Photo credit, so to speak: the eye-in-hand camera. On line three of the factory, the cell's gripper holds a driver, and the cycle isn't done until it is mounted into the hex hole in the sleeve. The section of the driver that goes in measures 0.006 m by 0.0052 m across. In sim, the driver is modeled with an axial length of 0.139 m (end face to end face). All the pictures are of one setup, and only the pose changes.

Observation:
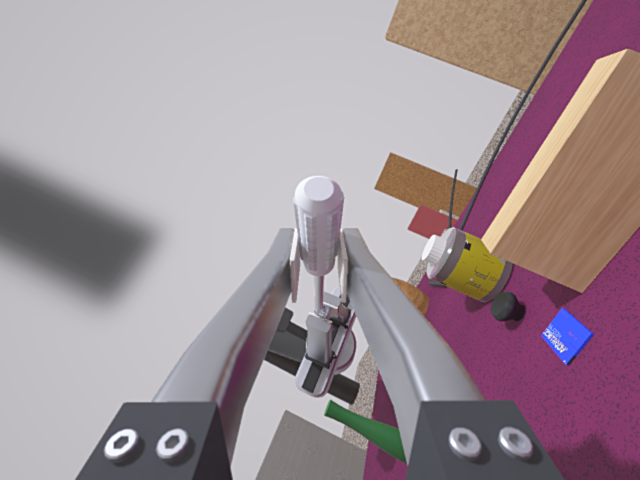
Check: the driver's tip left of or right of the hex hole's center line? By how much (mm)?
left, 1.1 mm
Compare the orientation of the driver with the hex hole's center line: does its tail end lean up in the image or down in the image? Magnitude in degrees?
up, 6 degrees
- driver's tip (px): (318, 310)

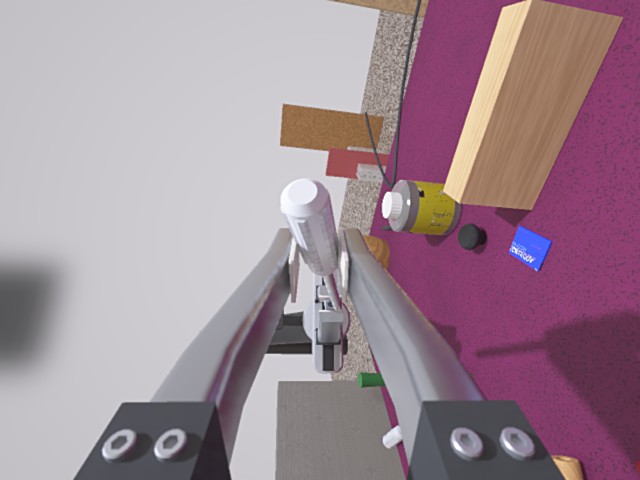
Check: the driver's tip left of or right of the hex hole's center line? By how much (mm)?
right, 3.7 mm
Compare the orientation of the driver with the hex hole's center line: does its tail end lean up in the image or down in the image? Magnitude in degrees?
up, 14 degrees
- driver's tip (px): (337, 306)

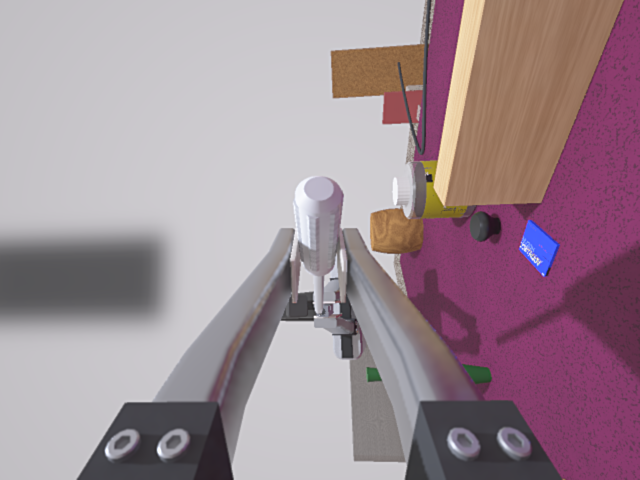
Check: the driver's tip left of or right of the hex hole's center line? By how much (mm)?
right, 4.1 mm
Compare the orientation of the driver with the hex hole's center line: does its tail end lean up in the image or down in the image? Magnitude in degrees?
up, 24 degrees
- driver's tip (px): (319, 310)

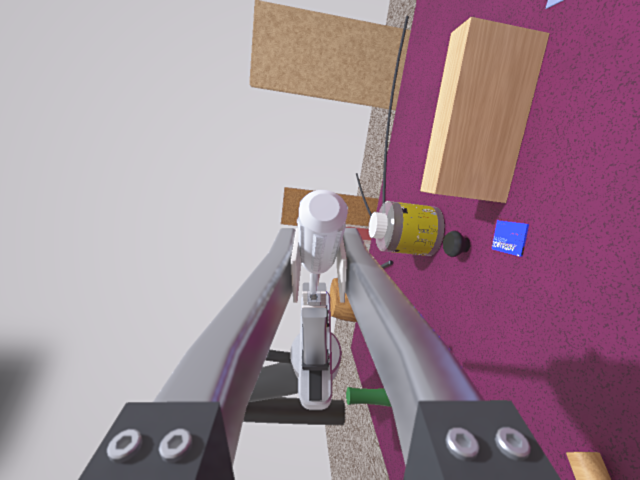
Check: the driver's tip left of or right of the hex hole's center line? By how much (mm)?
left, 0.5 mm
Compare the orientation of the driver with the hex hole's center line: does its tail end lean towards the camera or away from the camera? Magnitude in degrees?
towards, 9 degrees
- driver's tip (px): (313, 291)

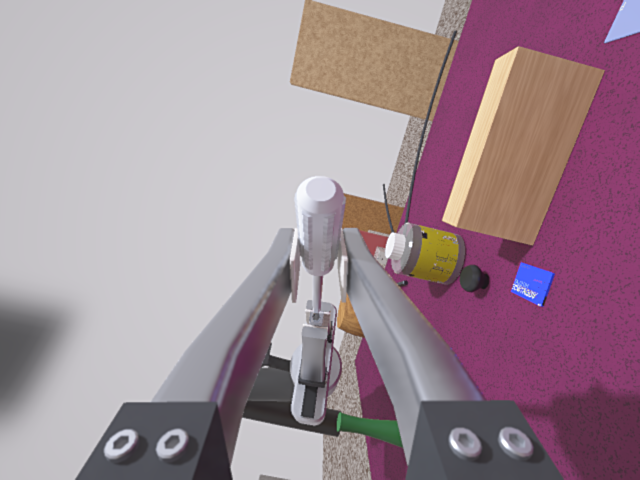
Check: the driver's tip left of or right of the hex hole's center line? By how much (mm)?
right, 0.4 mm
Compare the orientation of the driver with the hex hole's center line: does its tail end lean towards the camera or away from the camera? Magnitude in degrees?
0 degrees
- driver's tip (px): (316, 309)

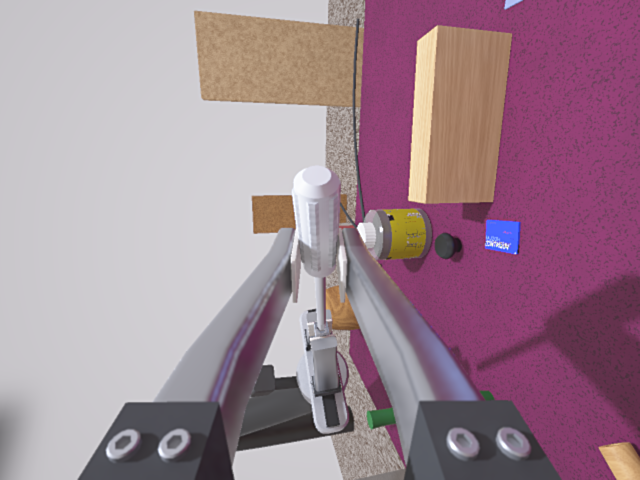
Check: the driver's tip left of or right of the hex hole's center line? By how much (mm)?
right, 0.2 mm
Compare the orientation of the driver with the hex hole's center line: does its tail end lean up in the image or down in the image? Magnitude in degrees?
up, 7 degrees
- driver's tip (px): (321, 326)

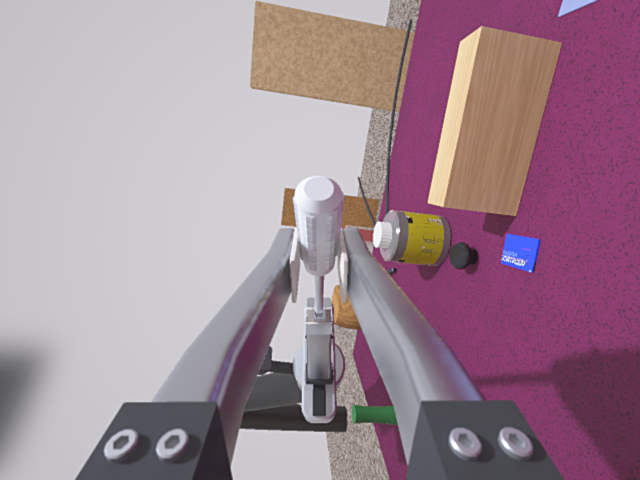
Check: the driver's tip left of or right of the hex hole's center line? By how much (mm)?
0.0 mm
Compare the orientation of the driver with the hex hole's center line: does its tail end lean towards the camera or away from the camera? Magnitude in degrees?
0 degrees
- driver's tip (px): (318, 310)

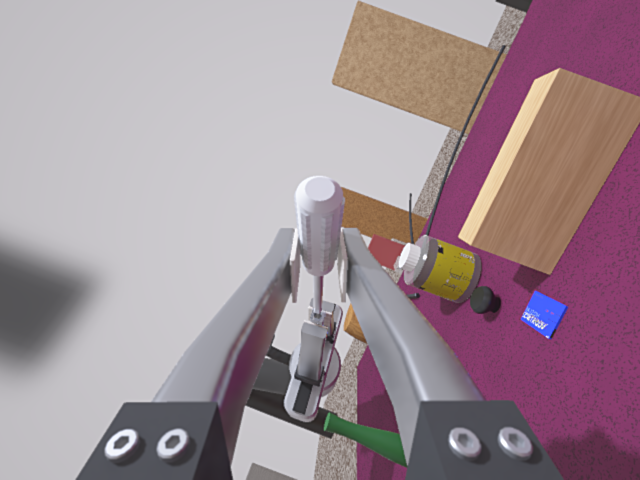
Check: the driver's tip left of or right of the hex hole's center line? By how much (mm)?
0.0 mm
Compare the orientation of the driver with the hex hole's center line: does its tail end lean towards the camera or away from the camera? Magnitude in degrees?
0 degrees
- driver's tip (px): (317, 310)
